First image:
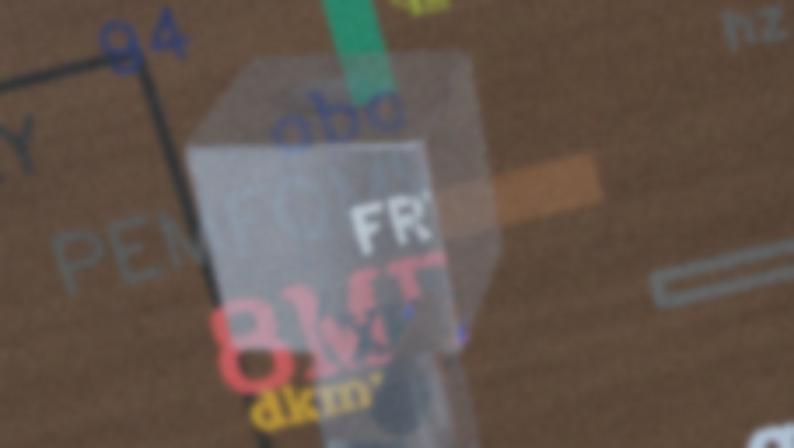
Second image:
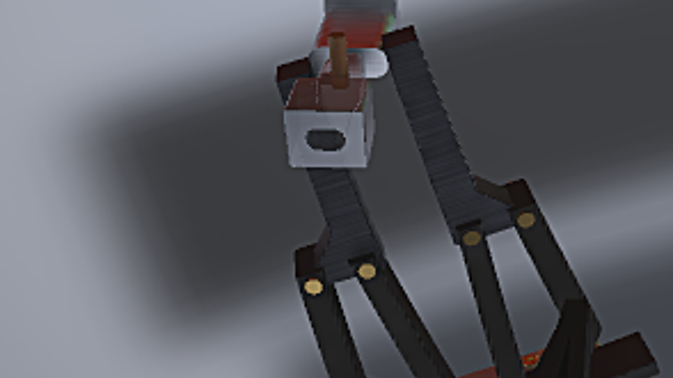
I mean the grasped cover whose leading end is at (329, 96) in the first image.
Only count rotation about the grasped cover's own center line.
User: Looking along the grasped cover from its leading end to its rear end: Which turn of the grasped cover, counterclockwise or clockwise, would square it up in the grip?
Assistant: Counterclockwise
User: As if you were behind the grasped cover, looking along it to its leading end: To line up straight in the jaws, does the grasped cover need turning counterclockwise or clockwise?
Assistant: Clockwise
